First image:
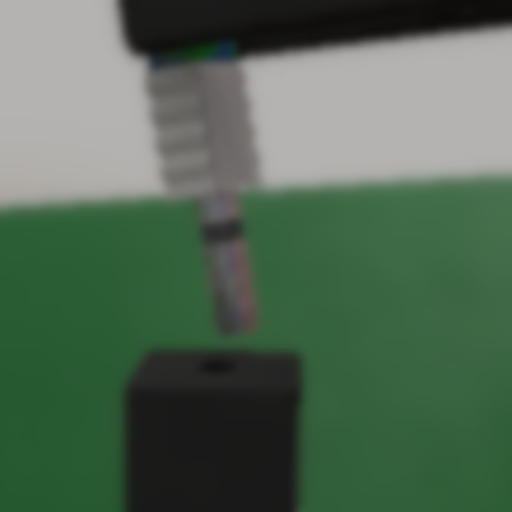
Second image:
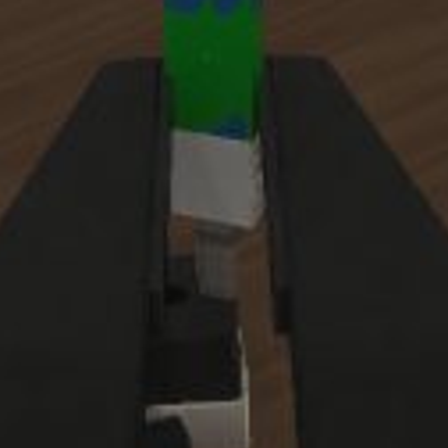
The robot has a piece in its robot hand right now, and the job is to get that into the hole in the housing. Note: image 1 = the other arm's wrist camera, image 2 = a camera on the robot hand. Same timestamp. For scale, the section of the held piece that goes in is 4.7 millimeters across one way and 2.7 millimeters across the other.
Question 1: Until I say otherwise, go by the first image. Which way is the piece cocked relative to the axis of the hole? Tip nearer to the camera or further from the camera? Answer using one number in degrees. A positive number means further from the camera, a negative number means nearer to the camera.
-6
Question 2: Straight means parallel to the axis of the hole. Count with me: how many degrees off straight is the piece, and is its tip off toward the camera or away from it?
6 degrees, toward the camera.
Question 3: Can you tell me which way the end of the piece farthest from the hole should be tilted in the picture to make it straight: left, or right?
Right
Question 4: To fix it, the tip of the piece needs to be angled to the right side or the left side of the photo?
It needs to be angled to the left side.
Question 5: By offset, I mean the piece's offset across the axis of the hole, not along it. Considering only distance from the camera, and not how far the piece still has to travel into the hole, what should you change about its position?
Move it closer to the camera
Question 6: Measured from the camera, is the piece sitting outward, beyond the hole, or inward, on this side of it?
Outward
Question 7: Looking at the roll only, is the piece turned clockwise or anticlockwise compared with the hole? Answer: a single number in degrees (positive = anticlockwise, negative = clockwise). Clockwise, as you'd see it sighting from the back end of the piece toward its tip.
-21
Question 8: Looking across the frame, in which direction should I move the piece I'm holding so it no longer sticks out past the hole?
To the left.
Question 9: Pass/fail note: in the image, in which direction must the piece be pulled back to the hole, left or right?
Left
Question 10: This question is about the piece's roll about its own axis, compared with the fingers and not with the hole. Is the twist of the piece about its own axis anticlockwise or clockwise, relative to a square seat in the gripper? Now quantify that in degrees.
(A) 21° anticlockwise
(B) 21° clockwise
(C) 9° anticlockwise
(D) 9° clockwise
B
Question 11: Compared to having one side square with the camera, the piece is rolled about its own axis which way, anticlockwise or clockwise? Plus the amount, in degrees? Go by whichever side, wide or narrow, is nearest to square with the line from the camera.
Unclear from this view: probably between 42° clockwise and 3° clockwise. I'd look again from closer, or from another side.
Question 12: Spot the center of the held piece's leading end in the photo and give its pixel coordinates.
x=239, y=332
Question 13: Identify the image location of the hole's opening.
x=216, y=367
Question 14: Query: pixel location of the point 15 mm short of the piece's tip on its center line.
x=209, y=156
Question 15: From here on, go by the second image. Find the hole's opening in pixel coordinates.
x=167, y=295
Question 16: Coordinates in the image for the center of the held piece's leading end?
x=218, y=290
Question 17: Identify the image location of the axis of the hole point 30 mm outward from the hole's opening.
x=131, y=104
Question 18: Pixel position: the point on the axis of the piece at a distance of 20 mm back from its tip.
x=216, y=146
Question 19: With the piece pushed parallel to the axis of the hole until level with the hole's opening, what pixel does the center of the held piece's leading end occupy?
x=219, y=300
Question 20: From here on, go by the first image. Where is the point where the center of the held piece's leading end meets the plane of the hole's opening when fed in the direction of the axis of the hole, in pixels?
x=239, y=352
